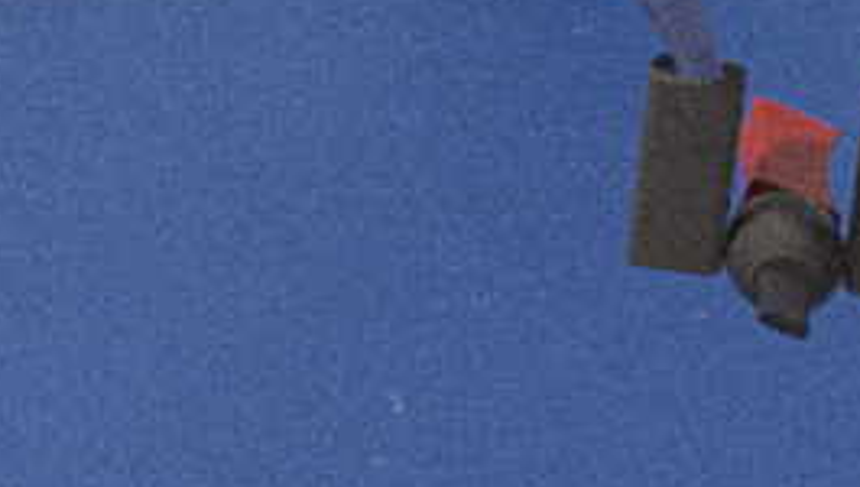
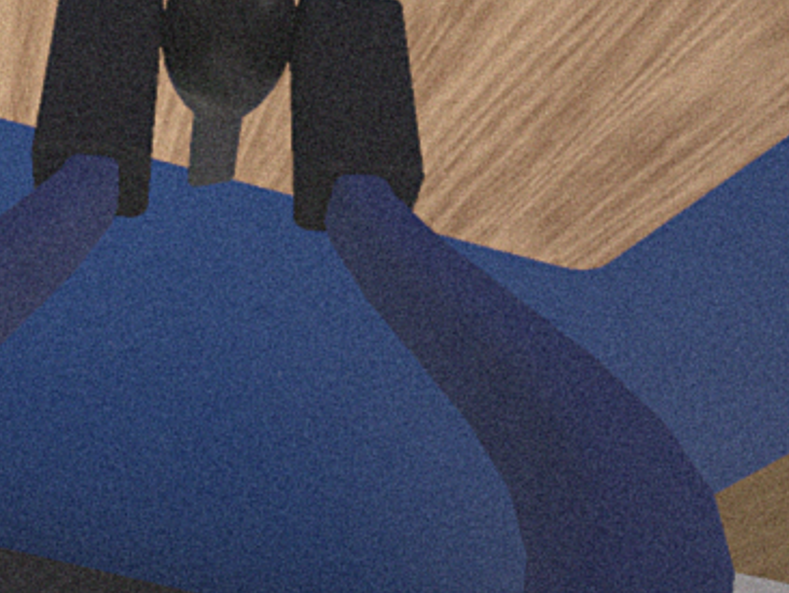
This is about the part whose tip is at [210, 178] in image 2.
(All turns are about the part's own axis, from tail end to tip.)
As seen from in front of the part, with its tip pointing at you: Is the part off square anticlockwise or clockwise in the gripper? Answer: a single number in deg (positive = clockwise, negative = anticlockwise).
16

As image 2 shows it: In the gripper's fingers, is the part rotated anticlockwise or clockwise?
anticlockwise
